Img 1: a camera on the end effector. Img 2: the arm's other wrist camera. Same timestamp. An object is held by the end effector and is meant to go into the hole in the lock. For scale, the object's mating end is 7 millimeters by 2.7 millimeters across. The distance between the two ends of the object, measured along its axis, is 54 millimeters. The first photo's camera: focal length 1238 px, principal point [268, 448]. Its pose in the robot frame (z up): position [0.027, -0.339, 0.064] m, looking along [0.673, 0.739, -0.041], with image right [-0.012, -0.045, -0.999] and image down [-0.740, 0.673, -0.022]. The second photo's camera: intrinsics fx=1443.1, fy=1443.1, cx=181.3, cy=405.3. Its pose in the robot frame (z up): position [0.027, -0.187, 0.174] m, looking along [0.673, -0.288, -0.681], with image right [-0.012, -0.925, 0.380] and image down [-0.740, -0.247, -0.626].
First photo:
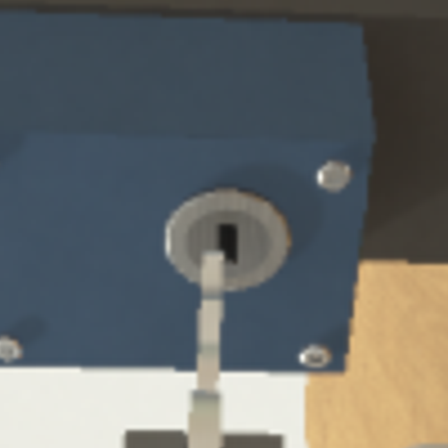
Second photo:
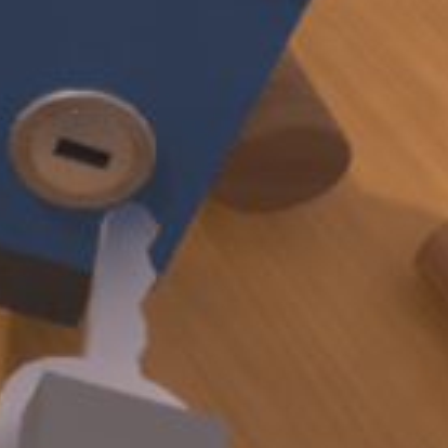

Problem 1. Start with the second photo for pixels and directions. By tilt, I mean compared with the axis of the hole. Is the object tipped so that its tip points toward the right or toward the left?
Its tip points toward the right.

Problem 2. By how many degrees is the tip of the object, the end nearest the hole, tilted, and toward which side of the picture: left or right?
4° to the right

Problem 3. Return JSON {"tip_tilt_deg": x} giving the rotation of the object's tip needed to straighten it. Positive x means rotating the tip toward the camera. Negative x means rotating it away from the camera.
{"tip_tilt_deg": 2}

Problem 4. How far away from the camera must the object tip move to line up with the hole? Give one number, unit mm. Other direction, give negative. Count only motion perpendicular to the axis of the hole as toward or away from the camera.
0.0

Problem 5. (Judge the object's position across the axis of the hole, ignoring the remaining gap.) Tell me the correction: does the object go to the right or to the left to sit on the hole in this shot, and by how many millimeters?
To the left, 6.7 millimeters

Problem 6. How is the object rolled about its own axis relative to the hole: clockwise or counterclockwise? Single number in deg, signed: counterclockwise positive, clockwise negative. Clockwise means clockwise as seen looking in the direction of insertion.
-1
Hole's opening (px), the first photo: [227, 244]
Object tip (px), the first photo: [213, 257]
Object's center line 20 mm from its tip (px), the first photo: [208, 362]
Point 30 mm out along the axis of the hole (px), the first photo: [225, 383]
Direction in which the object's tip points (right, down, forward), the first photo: [0.00, -0.79, 0.61]
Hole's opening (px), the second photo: [82, 153]
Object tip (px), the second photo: [133, 212]
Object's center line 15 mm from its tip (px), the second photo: [123, 291]
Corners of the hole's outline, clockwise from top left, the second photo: [59, 136], [113, 153], [105, 170], [52, 154]
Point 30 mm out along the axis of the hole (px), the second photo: [73, 316]
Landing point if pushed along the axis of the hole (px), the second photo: [134, 156]
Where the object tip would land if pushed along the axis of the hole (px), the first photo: [214, 209]
